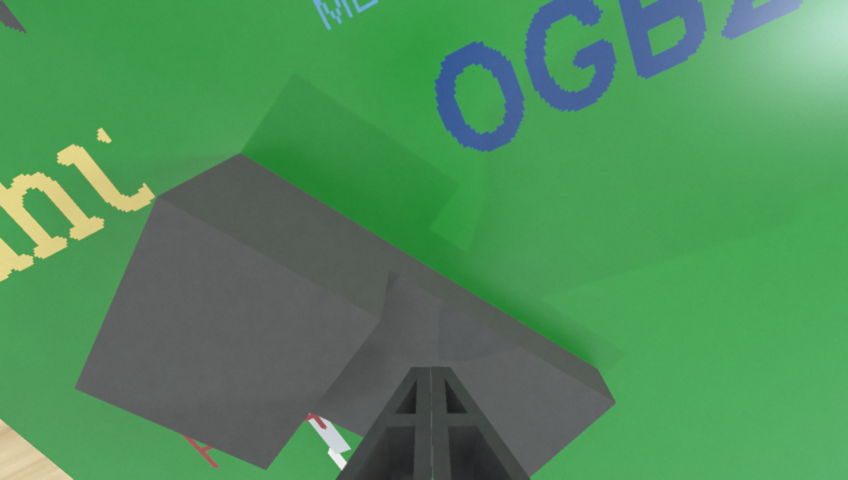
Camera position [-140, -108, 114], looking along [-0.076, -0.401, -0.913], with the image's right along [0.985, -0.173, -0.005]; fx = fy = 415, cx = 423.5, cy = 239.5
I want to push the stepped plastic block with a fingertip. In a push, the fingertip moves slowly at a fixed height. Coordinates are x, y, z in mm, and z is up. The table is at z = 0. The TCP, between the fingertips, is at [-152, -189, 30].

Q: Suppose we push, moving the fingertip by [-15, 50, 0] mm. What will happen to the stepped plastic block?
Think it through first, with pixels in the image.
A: The push goes from [431, 390] to [327, 229].
In the image, it goes mostly up.
The center of mass is at [343, 343]. Projected to the push's height, it's at [332, 379].
The push's line passes right of the center of mass.
Pushing up, right of the center of mass, turns it counterclockwise.
Answer: It slides, and turns counterclockwise by about 25° (seen from above).
